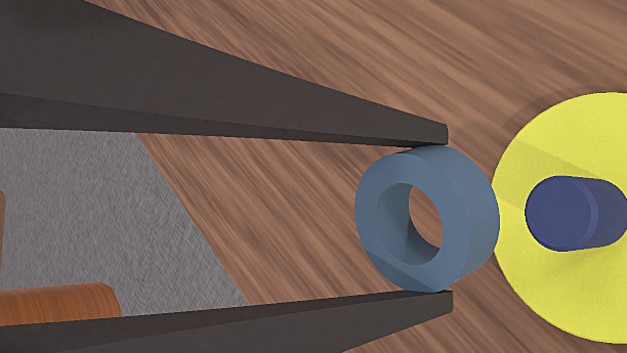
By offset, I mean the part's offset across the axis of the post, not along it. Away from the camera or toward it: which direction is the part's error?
Away from the camera.
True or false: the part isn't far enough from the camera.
False
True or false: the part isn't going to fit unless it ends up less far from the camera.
True
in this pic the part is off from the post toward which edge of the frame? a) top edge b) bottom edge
a
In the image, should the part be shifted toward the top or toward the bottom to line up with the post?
Toward the bottom
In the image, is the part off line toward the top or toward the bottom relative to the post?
Toward the top
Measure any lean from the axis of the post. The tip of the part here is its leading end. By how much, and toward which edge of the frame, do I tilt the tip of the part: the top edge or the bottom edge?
13.7° toward the bottom edge
